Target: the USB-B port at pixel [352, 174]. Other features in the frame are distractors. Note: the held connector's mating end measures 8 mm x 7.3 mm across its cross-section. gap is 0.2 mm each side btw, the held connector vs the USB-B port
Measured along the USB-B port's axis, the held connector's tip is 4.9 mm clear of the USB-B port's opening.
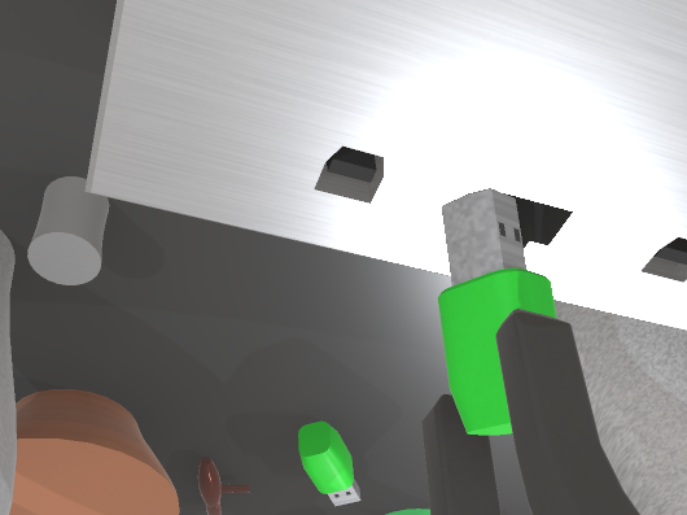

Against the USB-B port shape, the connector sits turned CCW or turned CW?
CW

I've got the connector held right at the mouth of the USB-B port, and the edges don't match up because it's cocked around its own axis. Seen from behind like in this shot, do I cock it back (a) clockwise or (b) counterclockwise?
b

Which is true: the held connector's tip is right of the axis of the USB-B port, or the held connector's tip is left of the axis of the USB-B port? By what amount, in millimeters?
16.0 mm right

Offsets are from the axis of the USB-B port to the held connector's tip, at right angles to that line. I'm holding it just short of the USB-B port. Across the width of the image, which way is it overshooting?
To the right.

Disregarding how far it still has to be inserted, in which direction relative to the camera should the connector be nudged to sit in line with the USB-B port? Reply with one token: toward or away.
toward

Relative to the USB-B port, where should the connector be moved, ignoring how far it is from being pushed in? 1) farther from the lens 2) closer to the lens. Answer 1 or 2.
2

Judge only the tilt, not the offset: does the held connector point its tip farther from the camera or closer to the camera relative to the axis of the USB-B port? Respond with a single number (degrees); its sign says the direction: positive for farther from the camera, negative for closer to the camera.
-27

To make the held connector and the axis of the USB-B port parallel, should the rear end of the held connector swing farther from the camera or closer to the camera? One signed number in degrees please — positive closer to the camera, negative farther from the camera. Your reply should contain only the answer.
27

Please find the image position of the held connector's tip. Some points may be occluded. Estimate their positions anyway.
[480, 202]

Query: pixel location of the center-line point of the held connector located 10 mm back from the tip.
[490, 272]

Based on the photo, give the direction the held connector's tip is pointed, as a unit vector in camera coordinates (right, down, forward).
[-0.09, -0.97, 0.23]

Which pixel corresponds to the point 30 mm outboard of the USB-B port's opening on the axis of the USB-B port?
[374, 337]

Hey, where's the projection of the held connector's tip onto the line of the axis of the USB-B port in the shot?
[355, 197]

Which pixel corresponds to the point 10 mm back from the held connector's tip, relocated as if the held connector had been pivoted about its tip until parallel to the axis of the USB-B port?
[494, 251]
